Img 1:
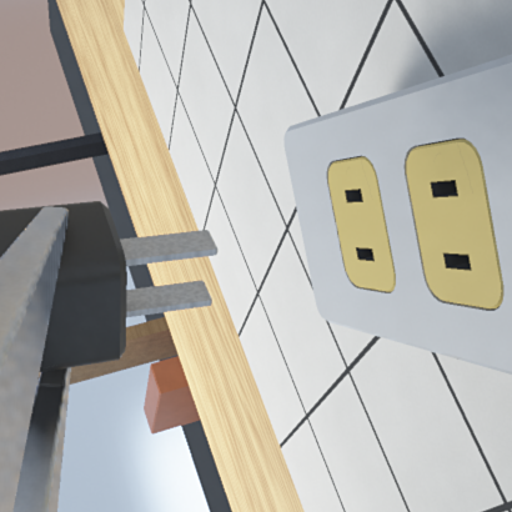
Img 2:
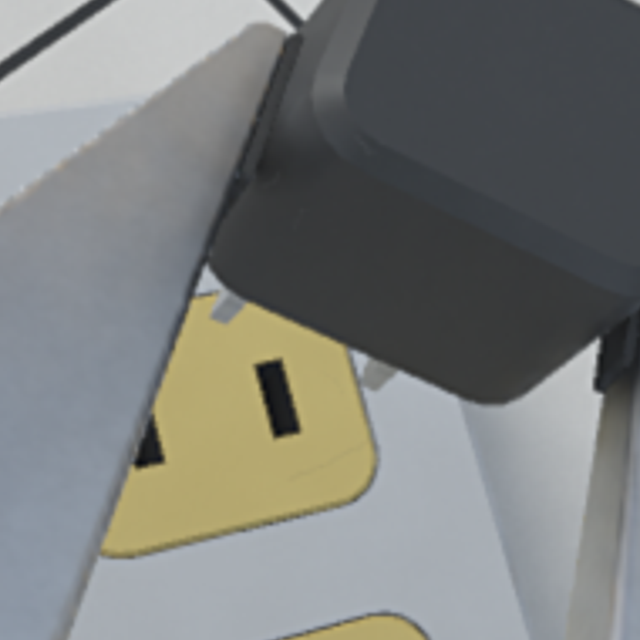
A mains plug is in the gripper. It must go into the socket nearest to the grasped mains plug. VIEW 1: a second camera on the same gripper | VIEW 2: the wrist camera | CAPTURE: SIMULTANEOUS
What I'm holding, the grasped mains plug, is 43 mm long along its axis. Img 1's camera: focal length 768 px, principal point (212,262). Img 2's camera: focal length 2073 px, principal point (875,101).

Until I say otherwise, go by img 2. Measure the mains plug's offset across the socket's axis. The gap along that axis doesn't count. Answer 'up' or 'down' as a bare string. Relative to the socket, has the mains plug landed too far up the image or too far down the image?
down

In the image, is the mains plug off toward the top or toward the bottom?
Bottom

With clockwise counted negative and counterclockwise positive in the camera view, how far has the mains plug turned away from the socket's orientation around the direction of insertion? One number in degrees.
-35.2°

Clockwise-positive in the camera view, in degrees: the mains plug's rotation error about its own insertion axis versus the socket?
35.2°

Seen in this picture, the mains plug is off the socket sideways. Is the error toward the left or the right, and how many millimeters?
Toward the right, 1 mm

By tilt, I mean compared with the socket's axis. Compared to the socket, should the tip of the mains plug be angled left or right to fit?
Right.

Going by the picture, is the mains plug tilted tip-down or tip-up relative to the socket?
tip-down

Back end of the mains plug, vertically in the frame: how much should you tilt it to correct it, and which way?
2.2°, down
